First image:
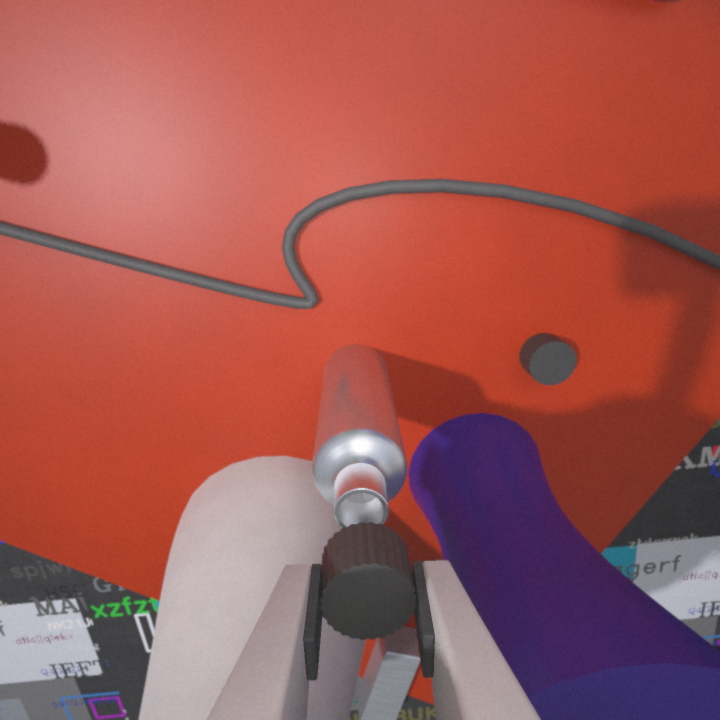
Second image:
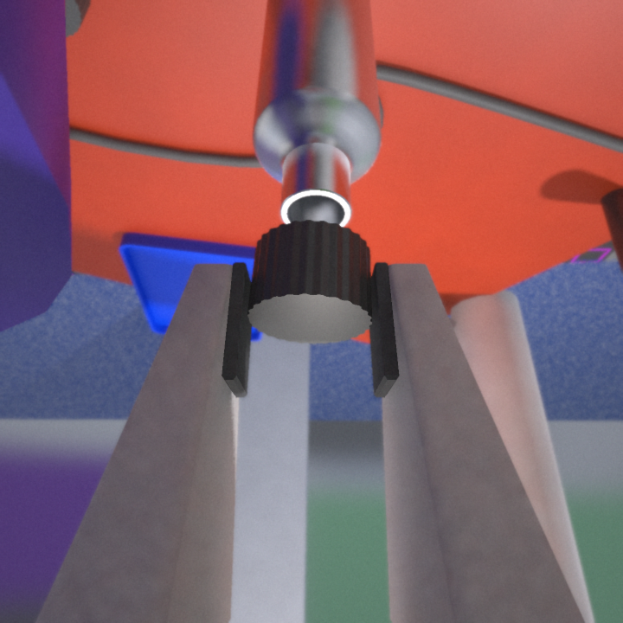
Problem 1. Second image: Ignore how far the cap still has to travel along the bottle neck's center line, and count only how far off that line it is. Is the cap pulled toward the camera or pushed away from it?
pulled
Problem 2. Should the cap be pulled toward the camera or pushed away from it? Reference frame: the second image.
pushed
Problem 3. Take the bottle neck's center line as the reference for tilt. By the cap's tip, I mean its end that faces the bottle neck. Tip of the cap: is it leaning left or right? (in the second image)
Right.
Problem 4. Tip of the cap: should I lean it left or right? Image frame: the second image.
Left.
